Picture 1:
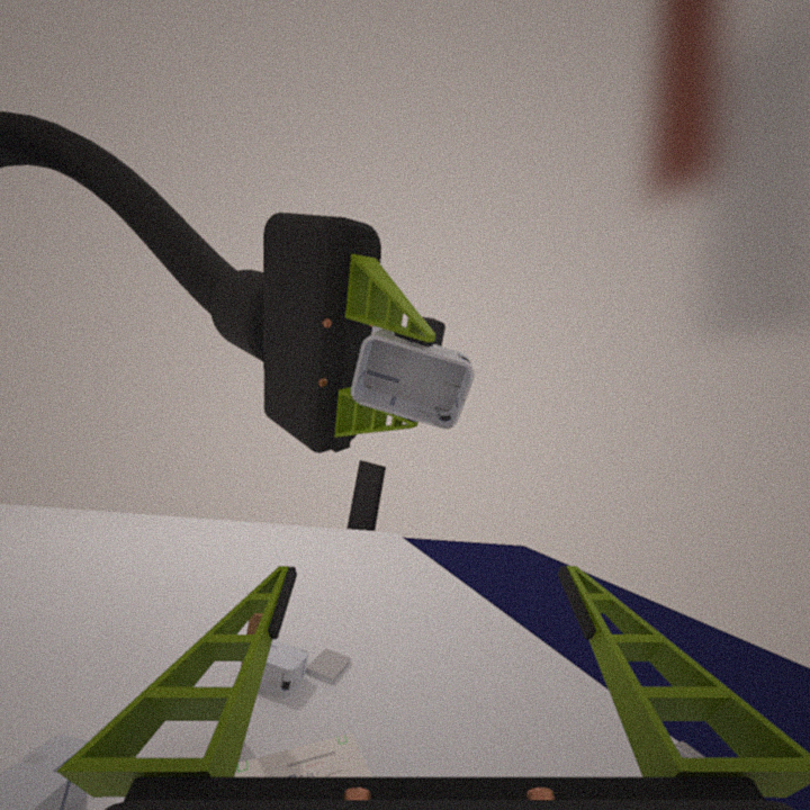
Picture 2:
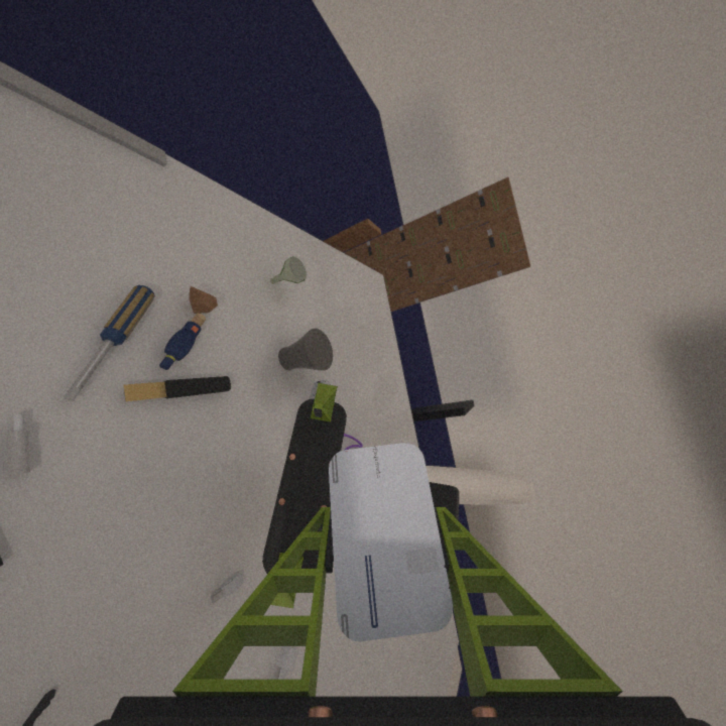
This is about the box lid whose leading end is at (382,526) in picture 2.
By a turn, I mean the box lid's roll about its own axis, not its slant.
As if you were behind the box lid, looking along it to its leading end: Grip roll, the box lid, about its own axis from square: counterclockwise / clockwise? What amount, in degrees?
Counterclockwise, 6.3°
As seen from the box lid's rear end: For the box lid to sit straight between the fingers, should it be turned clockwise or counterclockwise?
Clockwise
